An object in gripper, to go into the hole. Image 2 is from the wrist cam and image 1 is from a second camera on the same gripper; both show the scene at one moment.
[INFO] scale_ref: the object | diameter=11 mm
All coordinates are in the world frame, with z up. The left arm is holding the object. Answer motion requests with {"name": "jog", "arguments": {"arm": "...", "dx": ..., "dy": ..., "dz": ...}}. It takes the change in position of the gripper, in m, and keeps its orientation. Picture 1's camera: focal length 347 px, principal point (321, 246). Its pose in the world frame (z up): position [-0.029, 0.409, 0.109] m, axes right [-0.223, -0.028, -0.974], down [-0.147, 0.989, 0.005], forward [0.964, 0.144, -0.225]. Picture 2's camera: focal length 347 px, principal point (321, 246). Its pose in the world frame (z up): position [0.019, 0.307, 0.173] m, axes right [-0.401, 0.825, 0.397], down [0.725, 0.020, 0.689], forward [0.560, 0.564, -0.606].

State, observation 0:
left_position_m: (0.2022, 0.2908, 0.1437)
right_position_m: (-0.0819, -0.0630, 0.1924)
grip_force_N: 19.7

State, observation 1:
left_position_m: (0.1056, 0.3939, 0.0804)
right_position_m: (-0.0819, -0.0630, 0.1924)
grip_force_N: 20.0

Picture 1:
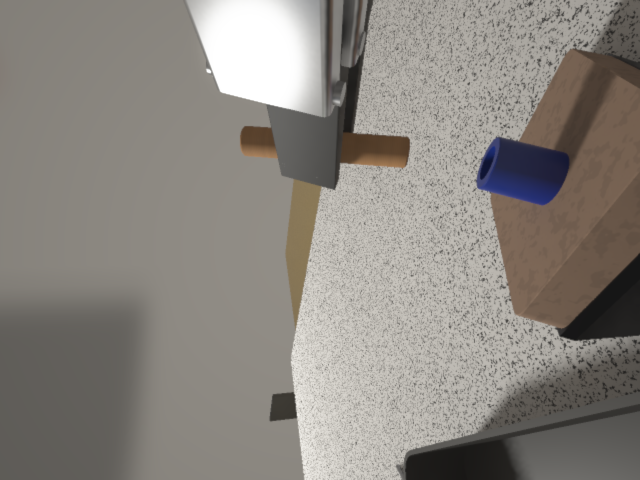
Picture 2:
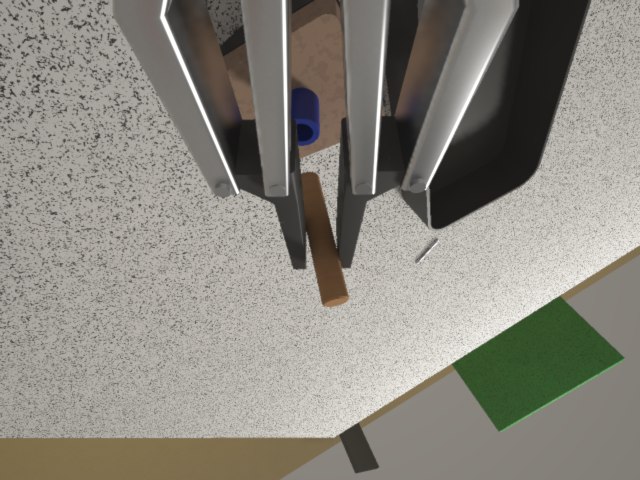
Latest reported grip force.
20.0 N
